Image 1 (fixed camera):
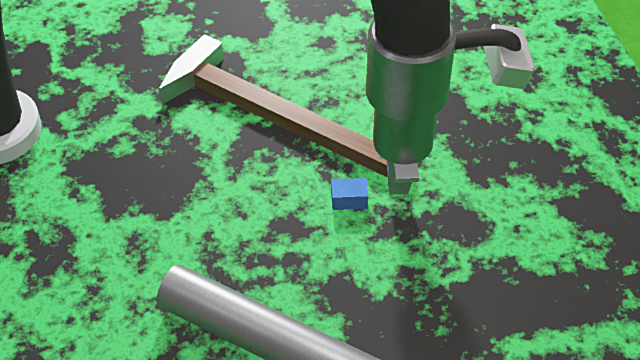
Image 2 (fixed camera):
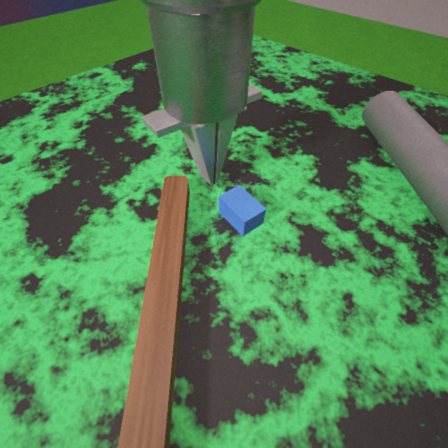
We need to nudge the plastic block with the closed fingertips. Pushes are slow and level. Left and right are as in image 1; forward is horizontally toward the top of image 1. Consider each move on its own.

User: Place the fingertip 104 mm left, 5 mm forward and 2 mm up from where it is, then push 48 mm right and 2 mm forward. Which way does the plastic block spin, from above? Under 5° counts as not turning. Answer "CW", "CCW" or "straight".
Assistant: CW

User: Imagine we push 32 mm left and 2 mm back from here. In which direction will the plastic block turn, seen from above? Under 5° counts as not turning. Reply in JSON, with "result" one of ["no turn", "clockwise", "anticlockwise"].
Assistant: {"result": "no turn"}

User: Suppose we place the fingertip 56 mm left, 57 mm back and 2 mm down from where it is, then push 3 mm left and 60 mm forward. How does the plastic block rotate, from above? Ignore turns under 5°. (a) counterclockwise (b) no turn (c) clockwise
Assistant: c

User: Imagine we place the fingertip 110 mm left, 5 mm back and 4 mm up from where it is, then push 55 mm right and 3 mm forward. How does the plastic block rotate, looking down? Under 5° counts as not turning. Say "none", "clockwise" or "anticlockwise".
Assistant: none

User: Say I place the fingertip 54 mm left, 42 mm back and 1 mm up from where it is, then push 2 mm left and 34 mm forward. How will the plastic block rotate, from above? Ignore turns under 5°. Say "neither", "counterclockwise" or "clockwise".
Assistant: clockwise

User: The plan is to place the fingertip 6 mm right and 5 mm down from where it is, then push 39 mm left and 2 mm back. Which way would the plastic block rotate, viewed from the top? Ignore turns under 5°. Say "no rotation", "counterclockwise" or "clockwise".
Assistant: no rotation

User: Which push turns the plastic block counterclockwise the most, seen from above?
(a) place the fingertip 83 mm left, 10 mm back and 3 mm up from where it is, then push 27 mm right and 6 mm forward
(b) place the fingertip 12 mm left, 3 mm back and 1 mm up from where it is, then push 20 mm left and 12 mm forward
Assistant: (b)

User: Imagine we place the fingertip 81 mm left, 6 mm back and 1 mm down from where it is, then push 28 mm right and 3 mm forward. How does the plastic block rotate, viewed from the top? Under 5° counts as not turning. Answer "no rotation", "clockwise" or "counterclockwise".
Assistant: no rotation

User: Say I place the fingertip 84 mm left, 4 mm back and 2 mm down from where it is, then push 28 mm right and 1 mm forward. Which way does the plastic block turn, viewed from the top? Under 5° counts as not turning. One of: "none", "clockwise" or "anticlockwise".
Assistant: none

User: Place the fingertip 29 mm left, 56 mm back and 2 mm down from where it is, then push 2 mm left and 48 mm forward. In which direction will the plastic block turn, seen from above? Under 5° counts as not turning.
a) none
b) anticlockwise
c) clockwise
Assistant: b

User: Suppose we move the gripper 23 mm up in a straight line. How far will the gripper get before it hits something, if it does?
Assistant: All the way

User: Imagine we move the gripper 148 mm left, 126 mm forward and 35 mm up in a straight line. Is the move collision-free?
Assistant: Yes.

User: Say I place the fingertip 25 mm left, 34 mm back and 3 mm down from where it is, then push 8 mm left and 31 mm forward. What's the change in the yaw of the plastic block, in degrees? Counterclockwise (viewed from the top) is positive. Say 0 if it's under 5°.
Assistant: 28

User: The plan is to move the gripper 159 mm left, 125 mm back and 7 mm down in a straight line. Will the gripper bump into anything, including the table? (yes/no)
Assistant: yes

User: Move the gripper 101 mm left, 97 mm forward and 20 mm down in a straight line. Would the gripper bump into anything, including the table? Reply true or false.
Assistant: true

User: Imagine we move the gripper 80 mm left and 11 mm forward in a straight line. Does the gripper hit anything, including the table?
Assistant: Yes.
